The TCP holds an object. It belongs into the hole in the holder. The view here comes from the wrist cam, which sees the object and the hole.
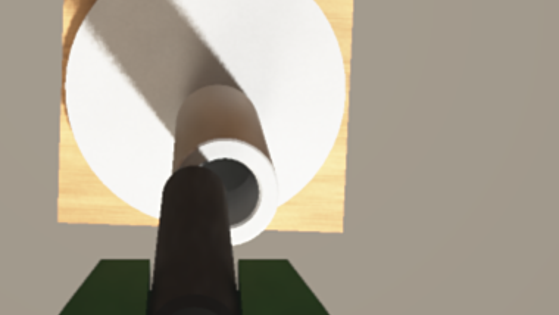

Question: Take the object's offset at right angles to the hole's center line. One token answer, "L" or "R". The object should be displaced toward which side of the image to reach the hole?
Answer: R

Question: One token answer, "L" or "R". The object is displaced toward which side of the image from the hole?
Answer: L
